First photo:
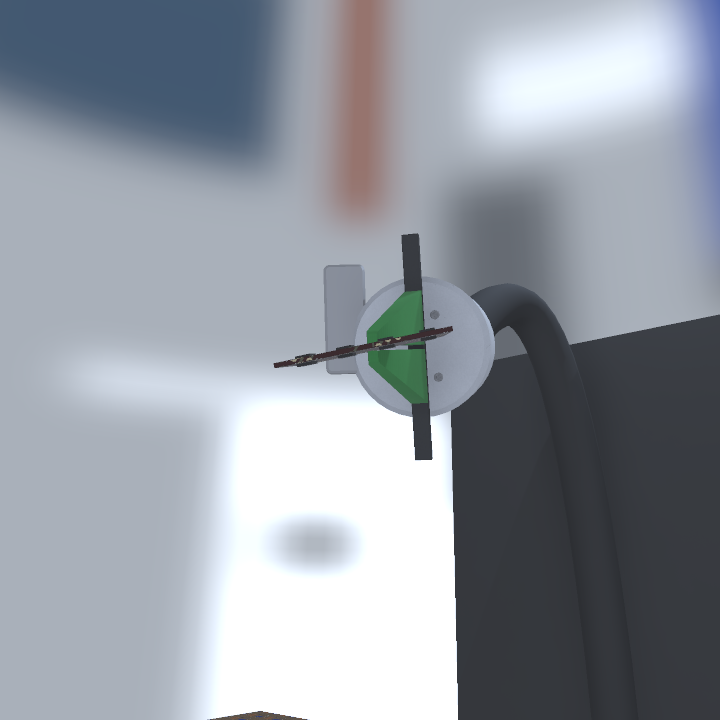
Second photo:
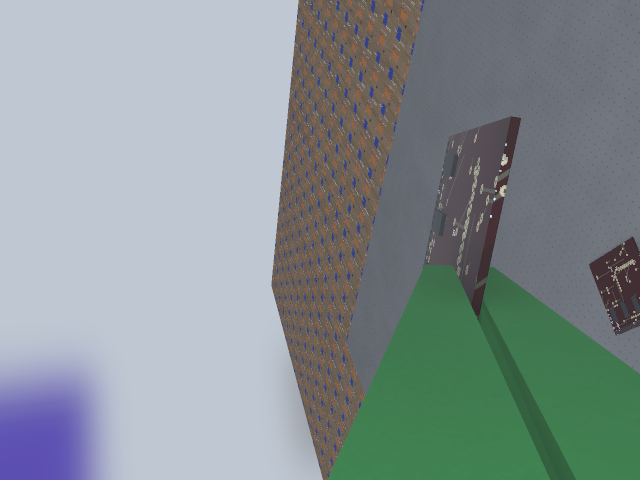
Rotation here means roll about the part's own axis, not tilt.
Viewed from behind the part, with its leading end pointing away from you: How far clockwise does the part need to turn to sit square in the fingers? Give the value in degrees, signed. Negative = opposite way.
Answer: -8
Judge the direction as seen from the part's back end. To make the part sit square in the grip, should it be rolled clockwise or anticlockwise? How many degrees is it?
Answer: anticlockwise, 8 degrees
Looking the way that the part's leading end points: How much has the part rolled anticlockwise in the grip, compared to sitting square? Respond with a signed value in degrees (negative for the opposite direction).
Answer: -8
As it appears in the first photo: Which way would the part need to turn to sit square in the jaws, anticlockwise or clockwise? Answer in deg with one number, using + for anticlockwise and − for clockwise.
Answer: -8
